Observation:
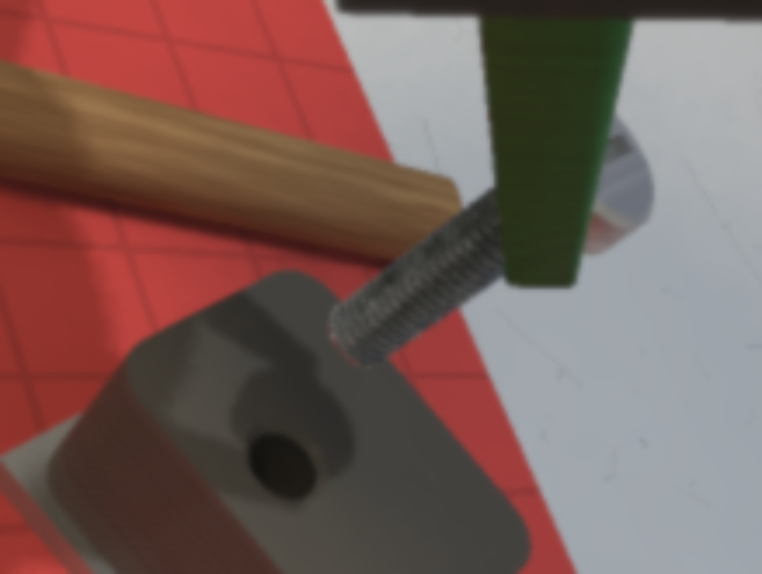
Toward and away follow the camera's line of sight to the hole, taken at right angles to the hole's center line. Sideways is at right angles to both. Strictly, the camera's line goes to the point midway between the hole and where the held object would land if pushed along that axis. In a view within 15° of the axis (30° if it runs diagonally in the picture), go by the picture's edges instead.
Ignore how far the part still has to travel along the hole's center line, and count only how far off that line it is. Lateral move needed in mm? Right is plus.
4.2 mm
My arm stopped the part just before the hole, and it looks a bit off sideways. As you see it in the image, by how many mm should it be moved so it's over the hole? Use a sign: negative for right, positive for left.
-4.2 mm
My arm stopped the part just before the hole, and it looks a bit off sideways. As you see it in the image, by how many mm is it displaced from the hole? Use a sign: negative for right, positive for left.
+4.2 mm
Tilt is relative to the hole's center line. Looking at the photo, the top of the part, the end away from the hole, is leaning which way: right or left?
right
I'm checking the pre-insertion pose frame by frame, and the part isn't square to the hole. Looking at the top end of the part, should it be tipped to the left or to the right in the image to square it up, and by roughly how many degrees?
To the left, about 8°
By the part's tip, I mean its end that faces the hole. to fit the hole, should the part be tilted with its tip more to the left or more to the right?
right
